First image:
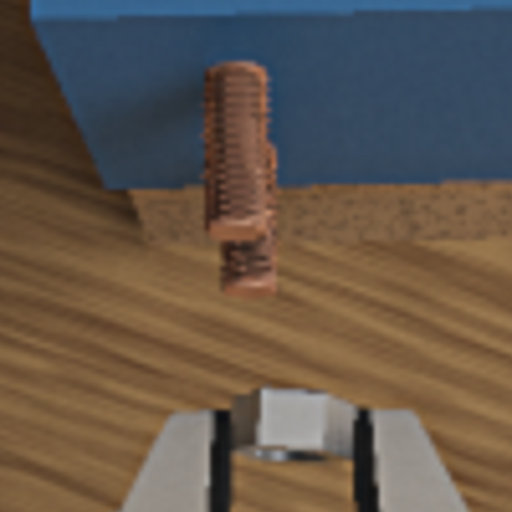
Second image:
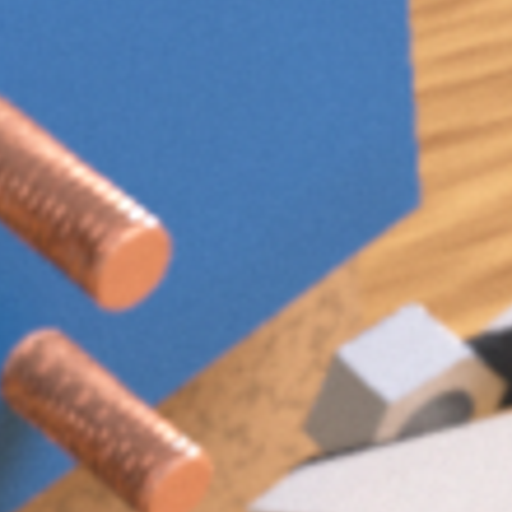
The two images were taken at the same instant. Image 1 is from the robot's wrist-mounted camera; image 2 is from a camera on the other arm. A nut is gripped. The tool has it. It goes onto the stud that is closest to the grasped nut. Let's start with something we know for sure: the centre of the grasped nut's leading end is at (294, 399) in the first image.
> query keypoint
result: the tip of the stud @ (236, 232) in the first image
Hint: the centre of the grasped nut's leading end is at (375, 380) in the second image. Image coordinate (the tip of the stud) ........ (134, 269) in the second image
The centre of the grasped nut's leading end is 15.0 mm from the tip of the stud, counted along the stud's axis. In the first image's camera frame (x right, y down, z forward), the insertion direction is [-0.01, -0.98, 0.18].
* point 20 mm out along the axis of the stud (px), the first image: (238, 453)
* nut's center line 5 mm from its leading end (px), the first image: (290, 454)
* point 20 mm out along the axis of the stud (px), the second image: (371, 462)
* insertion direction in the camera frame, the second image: [-0.71, -0.60, 0.38]
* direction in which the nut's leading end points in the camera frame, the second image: [-0.65, -0.64, 0.41]
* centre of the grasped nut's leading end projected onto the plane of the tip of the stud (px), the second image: (201, 241)
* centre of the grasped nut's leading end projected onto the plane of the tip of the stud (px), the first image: (292, 236)

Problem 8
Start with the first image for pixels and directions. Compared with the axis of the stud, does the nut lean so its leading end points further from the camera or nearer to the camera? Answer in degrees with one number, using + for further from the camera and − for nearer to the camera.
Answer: 0

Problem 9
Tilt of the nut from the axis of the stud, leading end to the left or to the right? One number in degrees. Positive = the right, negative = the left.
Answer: +5

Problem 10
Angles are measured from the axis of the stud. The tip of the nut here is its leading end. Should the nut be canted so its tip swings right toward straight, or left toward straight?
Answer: Left

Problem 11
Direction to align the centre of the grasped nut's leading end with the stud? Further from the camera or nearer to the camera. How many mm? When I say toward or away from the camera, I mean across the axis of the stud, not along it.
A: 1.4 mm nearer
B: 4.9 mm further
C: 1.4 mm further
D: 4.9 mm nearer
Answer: A

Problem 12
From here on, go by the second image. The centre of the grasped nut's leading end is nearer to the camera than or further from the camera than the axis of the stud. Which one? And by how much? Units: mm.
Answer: further, 3.7 mm
